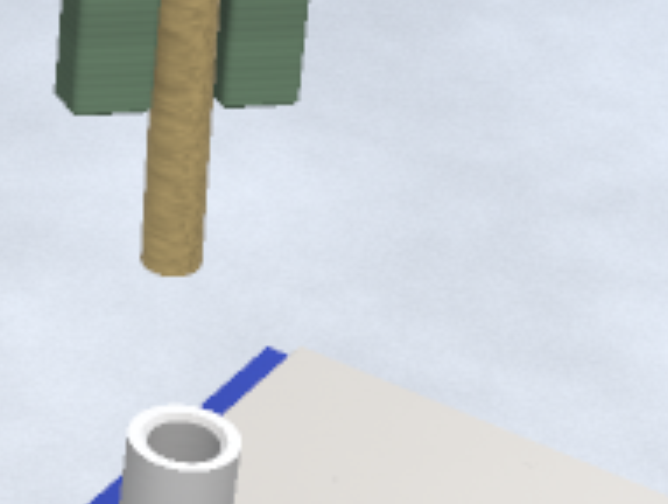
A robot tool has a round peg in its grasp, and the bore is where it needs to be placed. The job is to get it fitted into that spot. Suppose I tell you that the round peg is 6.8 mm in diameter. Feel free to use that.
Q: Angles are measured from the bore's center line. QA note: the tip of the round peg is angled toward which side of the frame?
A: Right
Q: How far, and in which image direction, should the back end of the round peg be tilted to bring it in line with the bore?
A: 3° to the right
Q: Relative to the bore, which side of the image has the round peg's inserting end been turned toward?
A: Right
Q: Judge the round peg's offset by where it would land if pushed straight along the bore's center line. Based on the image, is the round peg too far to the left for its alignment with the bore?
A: Yes
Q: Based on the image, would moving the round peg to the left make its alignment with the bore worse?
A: Yes
